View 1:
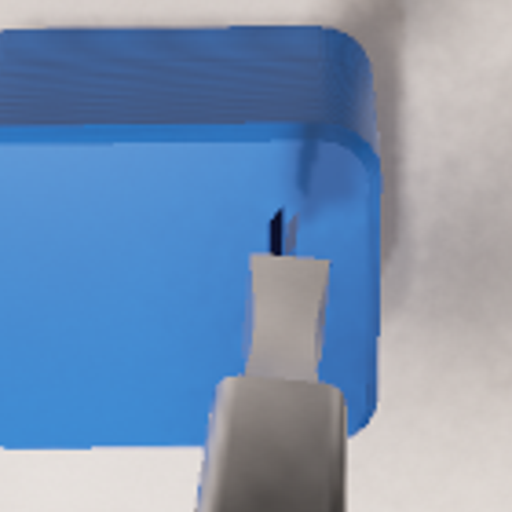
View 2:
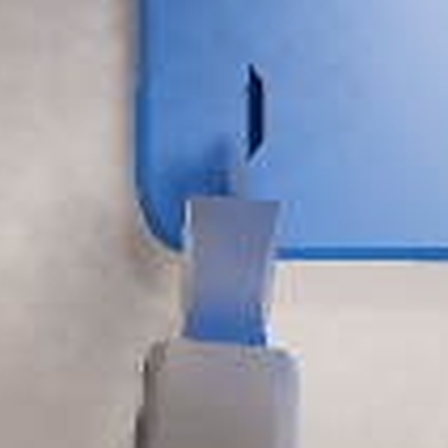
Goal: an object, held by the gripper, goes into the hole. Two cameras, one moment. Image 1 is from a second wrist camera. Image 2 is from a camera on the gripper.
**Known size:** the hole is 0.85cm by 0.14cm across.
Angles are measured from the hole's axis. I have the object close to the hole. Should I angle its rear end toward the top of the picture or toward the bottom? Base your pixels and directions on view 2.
Top

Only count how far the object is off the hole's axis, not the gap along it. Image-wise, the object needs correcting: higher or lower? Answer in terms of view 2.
Higher

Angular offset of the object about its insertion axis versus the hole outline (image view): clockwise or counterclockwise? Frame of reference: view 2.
clockwise

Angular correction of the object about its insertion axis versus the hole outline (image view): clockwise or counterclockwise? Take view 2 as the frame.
counterclockwise

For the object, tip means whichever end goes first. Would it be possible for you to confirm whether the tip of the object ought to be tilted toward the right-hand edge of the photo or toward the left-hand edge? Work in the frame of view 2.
It ought to be tilted toward the right-hand edge.

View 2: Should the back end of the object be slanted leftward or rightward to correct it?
It should be slanted leftward.

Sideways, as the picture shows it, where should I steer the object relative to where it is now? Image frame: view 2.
Further right

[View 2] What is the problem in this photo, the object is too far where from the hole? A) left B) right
A

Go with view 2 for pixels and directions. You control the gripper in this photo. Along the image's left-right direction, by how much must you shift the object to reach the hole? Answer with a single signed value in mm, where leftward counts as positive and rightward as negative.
-1.4 mm
